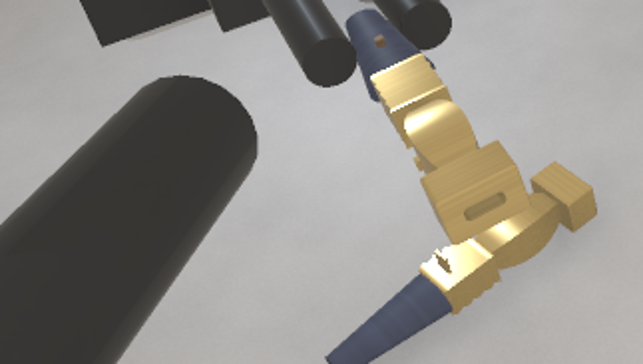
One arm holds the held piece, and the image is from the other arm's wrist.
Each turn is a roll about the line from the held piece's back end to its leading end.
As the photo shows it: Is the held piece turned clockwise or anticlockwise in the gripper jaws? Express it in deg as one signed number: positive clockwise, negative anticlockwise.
-5
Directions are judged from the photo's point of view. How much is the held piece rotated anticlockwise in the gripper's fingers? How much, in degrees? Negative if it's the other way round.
5
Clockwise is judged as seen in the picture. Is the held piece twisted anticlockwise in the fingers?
yes
